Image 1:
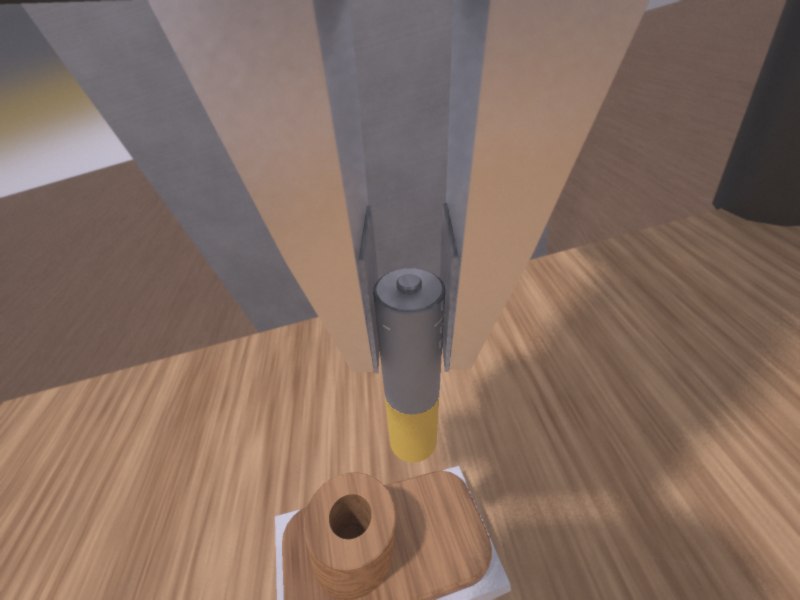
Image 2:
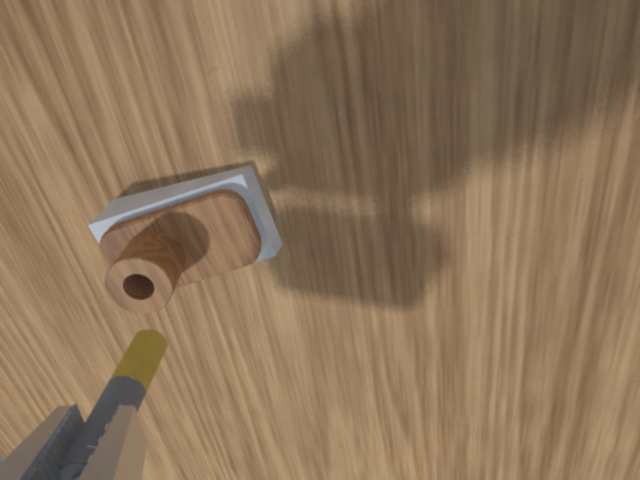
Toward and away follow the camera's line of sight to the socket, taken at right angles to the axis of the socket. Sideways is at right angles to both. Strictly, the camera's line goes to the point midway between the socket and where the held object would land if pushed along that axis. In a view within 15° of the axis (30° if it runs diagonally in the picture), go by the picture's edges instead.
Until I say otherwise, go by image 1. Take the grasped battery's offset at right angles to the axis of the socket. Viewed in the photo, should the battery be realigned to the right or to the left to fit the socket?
Left

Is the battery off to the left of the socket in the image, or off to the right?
It's off to the right.

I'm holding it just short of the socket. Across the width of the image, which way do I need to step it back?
To the left.

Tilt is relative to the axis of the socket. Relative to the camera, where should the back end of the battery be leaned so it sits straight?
Away from the camera

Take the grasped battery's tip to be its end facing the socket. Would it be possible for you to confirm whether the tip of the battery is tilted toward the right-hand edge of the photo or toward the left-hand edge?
It is tilted toward the right-hand edge.

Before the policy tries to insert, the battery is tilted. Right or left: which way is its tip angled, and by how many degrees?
Right, 5.2 degrees

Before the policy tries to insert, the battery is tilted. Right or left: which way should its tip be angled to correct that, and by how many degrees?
Left, 5.2 degrees

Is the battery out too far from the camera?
Yes

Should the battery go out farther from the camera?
No
